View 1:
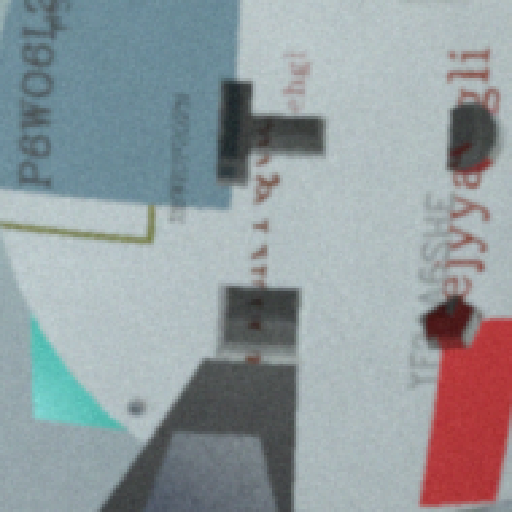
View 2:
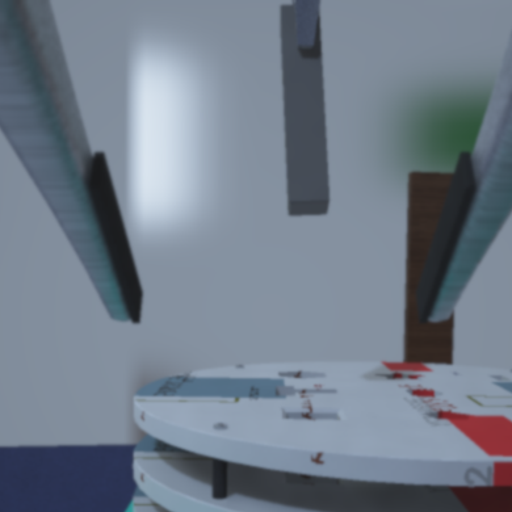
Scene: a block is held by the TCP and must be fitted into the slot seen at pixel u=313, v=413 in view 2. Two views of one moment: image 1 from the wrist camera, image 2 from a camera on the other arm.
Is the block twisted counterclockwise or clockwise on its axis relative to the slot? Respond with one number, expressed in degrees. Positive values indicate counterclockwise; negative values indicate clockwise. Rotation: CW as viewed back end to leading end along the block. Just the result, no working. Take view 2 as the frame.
0
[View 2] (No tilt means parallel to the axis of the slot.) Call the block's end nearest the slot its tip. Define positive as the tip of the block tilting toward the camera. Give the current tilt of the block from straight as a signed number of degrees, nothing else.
15
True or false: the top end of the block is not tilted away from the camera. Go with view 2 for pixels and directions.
False
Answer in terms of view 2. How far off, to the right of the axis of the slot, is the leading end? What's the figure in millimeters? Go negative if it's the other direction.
-3.2
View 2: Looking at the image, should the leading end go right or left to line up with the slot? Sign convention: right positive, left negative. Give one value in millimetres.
3.2
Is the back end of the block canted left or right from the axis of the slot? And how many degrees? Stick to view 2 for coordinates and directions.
Left, 4 deg
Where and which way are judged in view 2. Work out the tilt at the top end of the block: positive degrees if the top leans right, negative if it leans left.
-4°
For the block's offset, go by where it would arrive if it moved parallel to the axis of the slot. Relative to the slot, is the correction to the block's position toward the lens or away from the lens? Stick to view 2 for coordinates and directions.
Toward the lens
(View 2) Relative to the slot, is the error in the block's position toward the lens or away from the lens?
Away from the lens
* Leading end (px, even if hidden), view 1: (248, 404)
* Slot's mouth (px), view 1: (262, 323)
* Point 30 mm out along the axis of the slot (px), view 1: (260, 375)
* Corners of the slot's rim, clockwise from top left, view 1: (225, 287), (302, 291), (297, 357), (222, 354)
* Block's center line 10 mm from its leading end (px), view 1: (244, 419)
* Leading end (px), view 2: (308, 209)
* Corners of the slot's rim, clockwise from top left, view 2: (285, 407), (337, 408), (342, 419), (286, 418)
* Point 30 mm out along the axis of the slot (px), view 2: (314, 332)
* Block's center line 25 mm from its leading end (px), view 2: (305, 149)
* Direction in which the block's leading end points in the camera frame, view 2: [0.04, 0.98, -0.21]
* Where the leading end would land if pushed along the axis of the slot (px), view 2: (304, 404)
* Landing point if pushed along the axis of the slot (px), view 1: (256, 259)
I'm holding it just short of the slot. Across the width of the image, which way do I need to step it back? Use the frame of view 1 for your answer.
To the right.
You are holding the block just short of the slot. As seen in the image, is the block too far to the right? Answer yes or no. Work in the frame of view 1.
No
